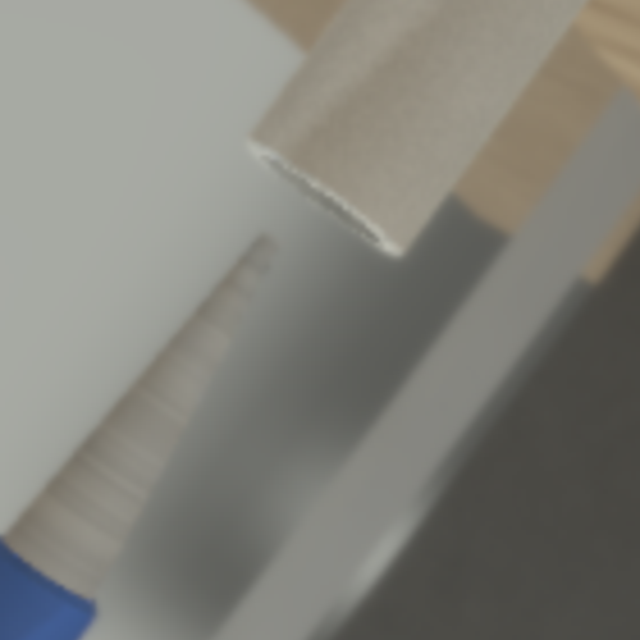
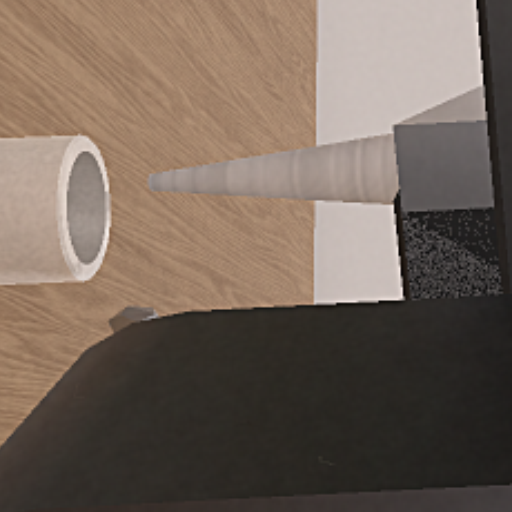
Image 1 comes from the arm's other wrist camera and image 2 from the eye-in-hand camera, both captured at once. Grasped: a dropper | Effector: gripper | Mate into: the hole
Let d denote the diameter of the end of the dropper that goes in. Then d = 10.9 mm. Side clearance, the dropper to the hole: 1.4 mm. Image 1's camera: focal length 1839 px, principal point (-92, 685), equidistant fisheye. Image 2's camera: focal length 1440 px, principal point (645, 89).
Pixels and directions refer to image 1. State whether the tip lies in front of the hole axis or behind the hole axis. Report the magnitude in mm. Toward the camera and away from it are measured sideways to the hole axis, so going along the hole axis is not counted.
behind, 9.2 mm
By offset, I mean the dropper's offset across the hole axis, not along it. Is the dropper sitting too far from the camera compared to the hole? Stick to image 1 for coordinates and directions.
Yes
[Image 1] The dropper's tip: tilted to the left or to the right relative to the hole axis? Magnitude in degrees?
left, 2.0°
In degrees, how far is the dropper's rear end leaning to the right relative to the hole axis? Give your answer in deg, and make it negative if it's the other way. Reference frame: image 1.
2.0
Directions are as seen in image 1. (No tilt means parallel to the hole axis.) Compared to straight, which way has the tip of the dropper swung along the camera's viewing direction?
Away from the camera
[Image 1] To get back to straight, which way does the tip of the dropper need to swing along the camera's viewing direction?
Toward the camera
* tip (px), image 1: (272, 237)
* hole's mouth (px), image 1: (322, 199)
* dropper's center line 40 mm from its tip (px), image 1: (40, 577)
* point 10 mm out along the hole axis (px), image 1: (258, 287)
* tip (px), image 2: (151, 182)
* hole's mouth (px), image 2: (87, 207)
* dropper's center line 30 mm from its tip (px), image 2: (384, 169)
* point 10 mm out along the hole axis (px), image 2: (170, 204)
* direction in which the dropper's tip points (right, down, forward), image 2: [-1.00, 0.06, 0.01]
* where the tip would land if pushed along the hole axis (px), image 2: (111, 184)
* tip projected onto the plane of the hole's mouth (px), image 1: (302, 195)
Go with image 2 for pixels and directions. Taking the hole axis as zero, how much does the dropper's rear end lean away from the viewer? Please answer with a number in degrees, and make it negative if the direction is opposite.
-3.1
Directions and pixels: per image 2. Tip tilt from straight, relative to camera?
3.1° away from the camera.
